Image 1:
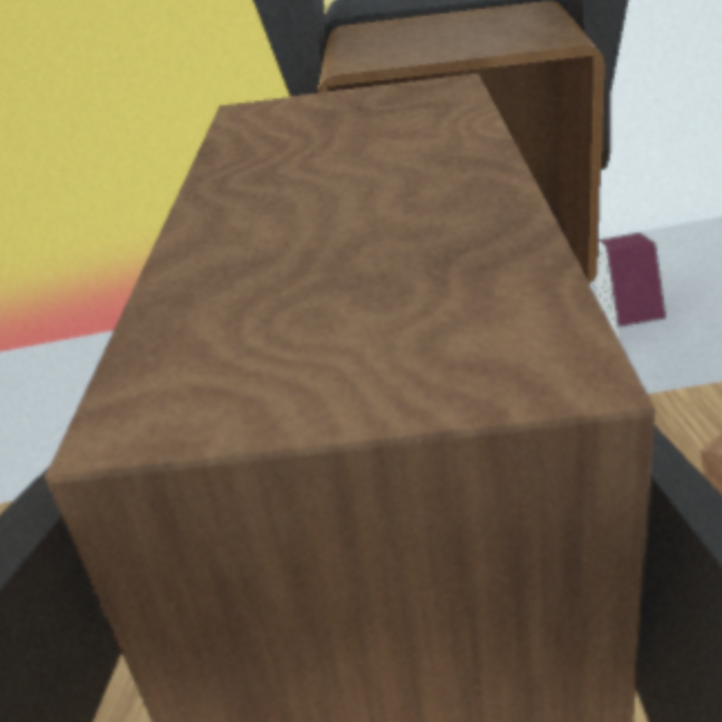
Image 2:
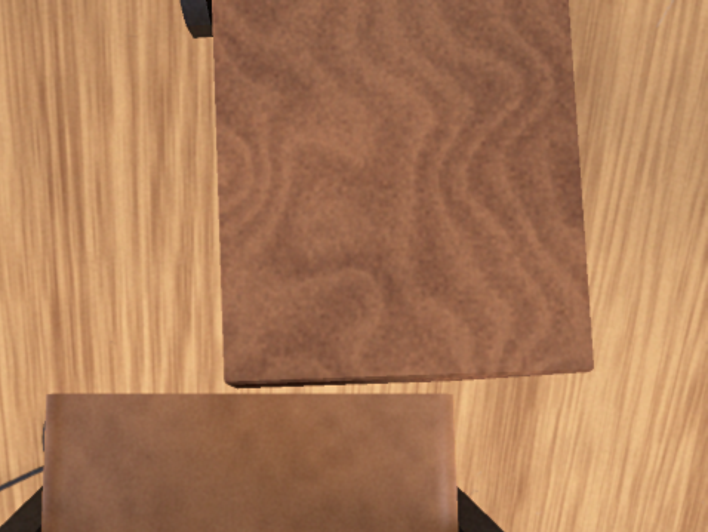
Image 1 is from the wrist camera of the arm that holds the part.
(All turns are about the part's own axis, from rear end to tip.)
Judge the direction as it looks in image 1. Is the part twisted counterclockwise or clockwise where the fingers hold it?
counterclockwise
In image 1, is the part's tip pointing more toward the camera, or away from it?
away
